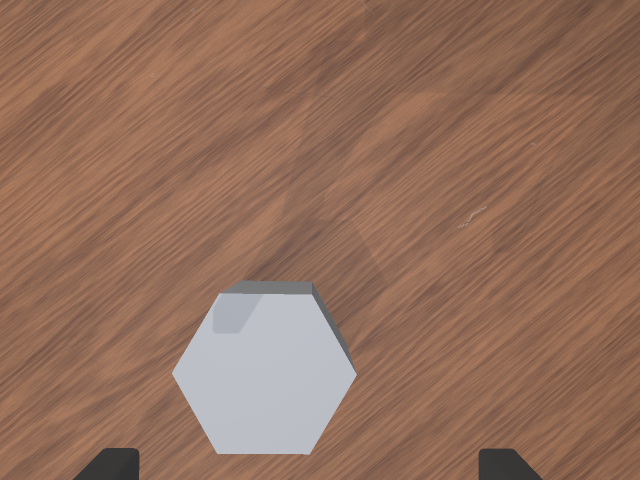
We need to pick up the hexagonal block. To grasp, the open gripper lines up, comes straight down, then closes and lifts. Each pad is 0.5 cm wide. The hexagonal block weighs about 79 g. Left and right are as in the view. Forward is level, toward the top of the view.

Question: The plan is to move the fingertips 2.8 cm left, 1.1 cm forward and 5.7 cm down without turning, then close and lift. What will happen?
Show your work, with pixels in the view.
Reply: Open fingertips: (122, 349) and (335, 349)
Their height above the table: 2.5 cm
Way in: a finger hits the hexagonal block at (340, 374).
Answer: A finger hits the hexagonal block on the way in.

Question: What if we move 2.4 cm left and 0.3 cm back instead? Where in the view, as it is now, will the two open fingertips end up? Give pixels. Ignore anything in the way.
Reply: (26, 479) and (366, 479)

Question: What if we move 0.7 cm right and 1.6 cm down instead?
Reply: (192, 433) and (480, 433)

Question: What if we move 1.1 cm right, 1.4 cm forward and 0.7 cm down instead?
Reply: (198, 390) and (512, 390)

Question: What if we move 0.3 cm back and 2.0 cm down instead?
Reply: (169, 438) and (449, 438)
